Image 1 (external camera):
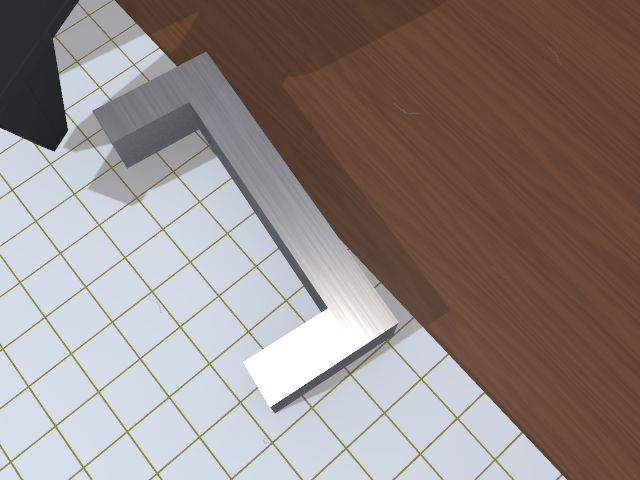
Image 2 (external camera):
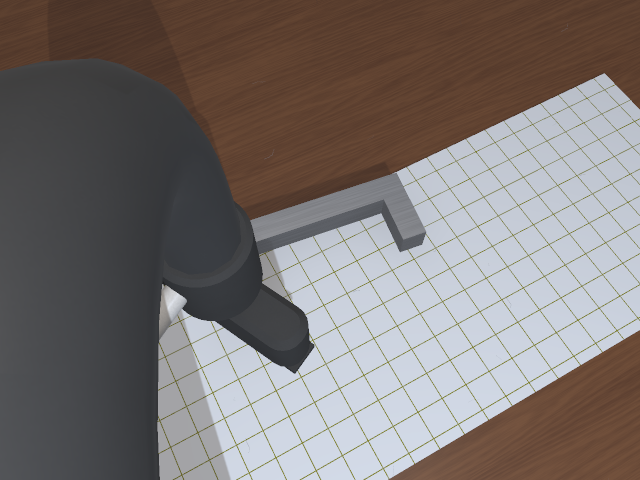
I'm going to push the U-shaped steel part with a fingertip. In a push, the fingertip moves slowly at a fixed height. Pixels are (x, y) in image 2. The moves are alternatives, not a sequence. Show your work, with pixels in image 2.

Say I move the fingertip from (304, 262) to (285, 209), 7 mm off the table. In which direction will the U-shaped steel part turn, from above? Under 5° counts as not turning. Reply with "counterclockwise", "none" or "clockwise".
Center of mass: (317, 228)
Looking along the push, its line passes 19 mm left of the center of mass.
Pushing on the left turns it clockwise.
Answer: clockwise

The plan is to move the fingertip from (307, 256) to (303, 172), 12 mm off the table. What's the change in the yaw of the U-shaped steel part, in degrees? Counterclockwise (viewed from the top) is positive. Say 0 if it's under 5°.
Center of mass: (317, 228)
Looking along the push, its line passes 9 mm left of the center of mass.
Pushing on the left turns it clockwise.
Answer: -39
